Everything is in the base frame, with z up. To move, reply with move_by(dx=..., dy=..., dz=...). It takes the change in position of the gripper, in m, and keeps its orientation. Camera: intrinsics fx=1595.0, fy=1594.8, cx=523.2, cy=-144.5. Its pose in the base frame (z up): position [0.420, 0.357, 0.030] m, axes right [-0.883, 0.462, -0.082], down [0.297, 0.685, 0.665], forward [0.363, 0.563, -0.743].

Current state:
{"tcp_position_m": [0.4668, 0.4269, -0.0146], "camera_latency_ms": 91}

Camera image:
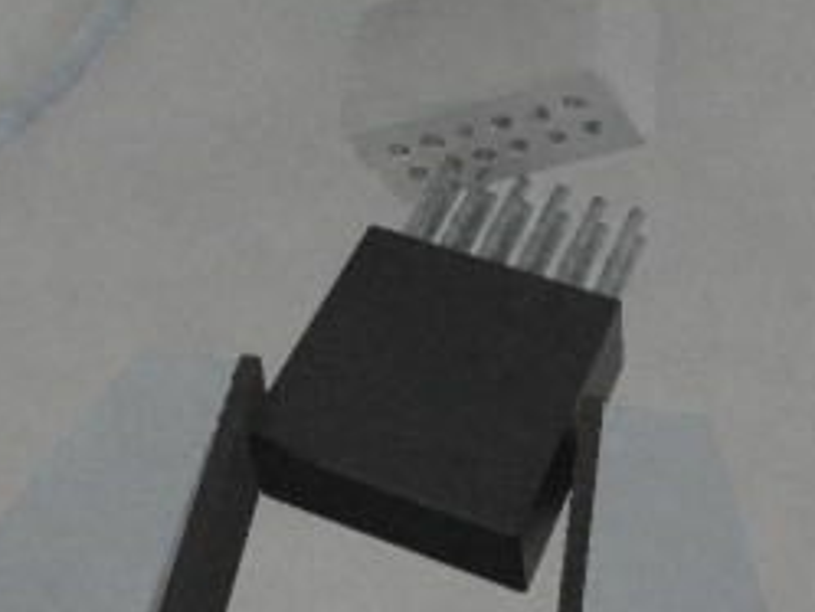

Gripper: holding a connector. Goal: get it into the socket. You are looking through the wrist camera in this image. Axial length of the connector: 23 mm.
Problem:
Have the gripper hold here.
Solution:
move_by(dx=0.0000, dy=0.0000, dz=0.0000)
